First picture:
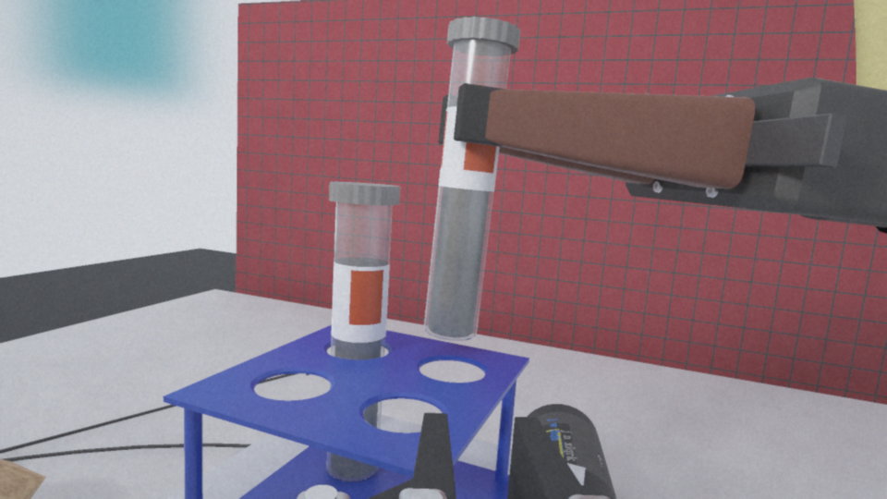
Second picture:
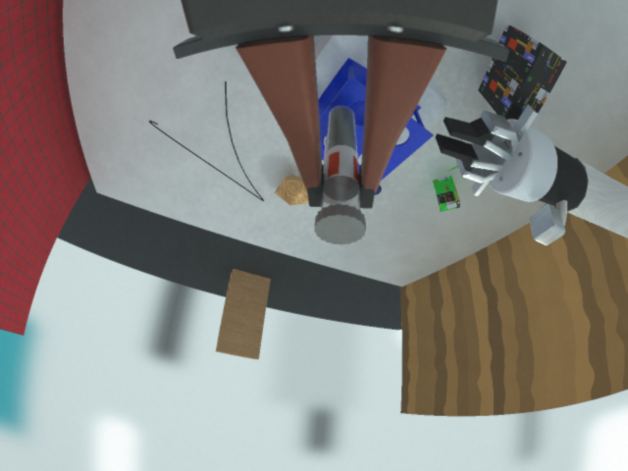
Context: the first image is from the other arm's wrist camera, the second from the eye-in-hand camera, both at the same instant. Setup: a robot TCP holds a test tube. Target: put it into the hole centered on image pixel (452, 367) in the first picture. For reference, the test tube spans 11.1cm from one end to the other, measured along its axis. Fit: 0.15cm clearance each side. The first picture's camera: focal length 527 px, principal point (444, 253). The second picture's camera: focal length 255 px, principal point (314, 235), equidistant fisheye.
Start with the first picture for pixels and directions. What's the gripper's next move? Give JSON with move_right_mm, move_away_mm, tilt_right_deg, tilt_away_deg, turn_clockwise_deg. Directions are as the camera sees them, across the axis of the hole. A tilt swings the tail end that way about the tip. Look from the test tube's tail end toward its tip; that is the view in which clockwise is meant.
{"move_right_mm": 1.9, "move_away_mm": -16.3, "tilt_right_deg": -2, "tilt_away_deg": -1, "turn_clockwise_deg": 0}
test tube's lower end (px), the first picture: (449, 333)
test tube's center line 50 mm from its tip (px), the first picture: (464, 202)
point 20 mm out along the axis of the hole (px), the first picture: (456, 313)
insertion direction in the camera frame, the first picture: [-0.07, 0.99, 0.15]
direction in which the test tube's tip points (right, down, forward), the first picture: [-0.11, 0.98, 0.14]
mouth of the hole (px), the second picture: (361, 113)
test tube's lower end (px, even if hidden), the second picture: (341, 115)
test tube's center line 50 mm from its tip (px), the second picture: (341, 153)
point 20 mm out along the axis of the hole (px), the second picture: (363, 126)
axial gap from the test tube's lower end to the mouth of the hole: 7.5 mm
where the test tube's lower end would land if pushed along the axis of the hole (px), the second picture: (341, 111)
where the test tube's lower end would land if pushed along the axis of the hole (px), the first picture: (448, 352)
